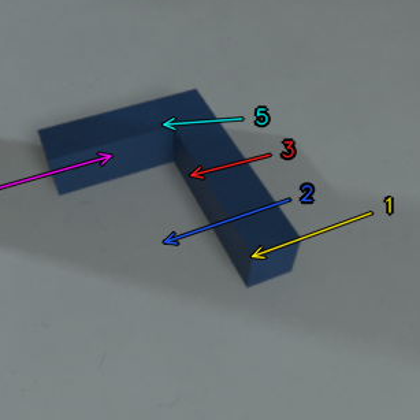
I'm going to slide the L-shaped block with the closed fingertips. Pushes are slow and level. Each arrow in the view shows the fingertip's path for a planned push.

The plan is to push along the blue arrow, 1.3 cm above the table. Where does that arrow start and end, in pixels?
From (289, 199) to (165, 241)

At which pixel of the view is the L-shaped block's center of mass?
(177, 166)

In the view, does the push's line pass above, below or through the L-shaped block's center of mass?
Below it

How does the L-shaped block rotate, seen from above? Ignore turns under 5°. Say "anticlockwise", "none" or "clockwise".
clockwise
